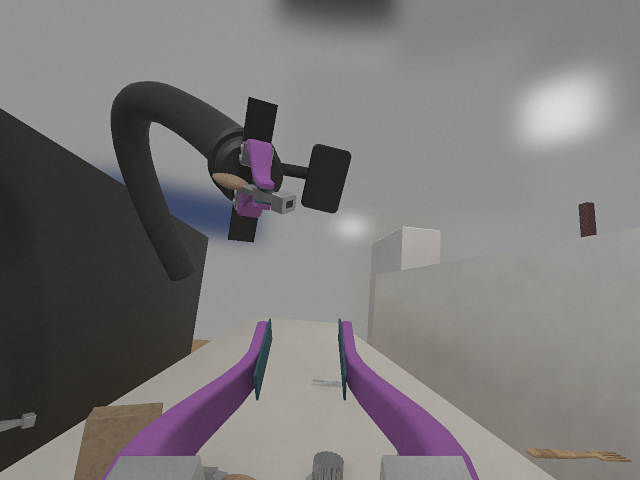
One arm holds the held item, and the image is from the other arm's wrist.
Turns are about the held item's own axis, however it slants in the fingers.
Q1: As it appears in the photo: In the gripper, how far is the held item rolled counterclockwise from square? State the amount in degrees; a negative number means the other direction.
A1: 10

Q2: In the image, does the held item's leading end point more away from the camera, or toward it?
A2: Toward
